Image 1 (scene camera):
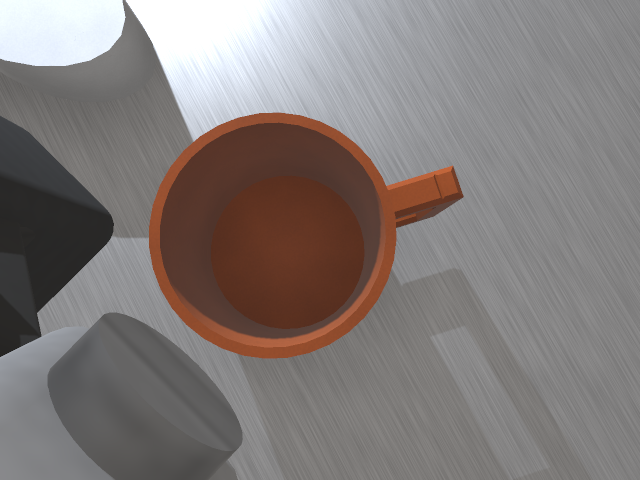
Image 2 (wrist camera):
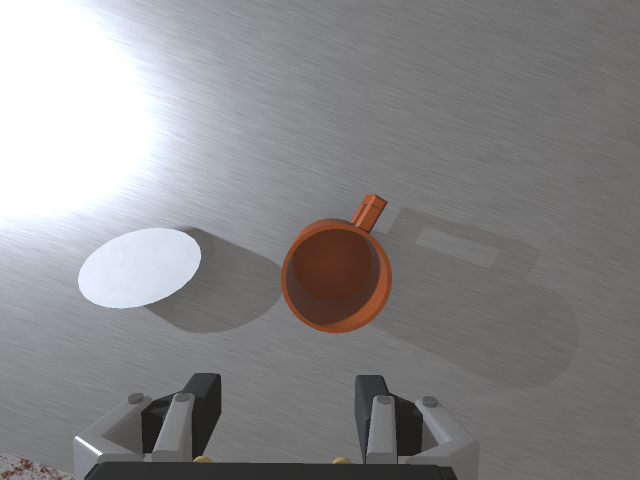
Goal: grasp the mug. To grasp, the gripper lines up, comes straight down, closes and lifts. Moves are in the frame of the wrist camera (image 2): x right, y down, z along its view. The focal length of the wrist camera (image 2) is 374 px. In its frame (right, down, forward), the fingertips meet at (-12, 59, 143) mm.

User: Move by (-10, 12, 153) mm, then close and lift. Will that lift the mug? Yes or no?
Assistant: No
